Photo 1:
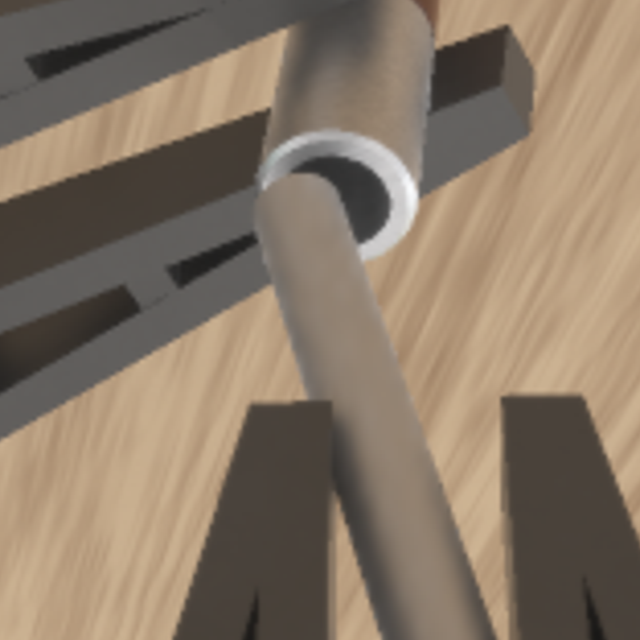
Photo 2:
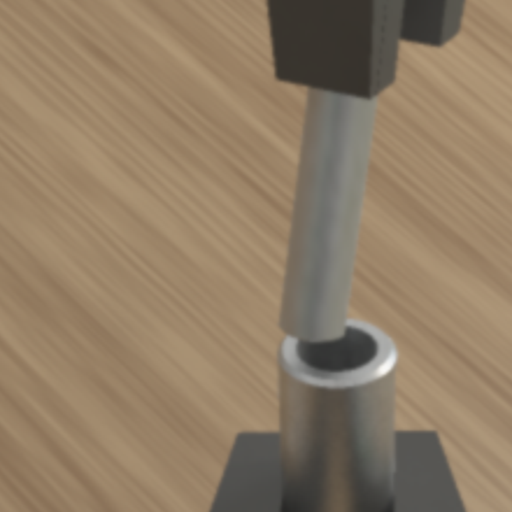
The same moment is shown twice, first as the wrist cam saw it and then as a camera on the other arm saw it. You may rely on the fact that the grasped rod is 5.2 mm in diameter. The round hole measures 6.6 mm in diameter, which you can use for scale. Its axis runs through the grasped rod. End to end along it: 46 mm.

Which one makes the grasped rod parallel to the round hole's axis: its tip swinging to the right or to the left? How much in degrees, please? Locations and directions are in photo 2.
right, 7.9°
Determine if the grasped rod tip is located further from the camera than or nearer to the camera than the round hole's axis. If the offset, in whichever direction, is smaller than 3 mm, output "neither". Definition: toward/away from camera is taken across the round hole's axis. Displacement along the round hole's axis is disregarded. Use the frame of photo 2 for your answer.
neither
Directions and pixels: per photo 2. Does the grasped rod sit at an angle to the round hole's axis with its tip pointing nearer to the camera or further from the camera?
nearer
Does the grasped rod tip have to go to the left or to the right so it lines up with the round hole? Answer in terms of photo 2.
right
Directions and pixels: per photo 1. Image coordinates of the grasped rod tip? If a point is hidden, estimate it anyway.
[295, 207]
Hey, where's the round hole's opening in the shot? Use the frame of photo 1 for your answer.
[335, 202]
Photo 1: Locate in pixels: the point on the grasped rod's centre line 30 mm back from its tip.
[412, 561]
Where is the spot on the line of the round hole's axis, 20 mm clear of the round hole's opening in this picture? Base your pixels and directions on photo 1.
[299, 424]
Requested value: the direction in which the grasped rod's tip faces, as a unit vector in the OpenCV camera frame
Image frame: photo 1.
[-0.24, -0.57, 0.79]
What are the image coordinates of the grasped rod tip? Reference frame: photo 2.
[311, 331]
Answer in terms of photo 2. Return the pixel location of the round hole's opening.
[336, 348]
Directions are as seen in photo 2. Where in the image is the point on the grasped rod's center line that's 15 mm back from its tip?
[336, 141]
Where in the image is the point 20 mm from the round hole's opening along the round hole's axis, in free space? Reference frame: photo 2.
[335, 116]
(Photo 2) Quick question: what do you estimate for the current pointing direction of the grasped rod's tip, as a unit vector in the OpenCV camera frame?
[-0.14, 0.93, 0.34]
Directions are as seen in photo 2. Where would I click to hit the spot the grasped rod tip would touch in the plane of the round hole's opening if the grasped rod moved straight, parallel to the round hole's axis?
[311, 357]
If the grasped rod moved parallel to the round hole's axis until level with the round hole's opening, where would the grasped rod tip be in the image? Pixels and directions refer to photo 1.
[300, 184]
